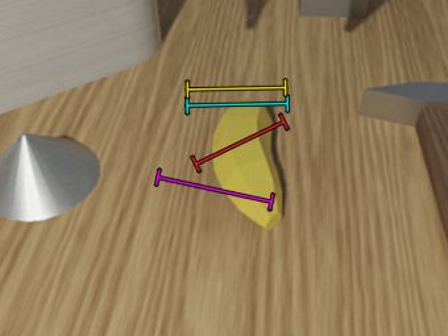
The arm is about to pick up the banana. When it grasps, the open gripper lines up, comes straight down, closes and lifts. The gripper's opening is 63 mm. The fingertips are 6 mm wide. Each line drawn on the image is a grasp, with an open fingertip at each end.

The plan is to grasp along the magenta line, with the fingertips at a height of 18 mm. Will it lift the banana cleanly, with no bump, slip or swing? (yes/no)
no
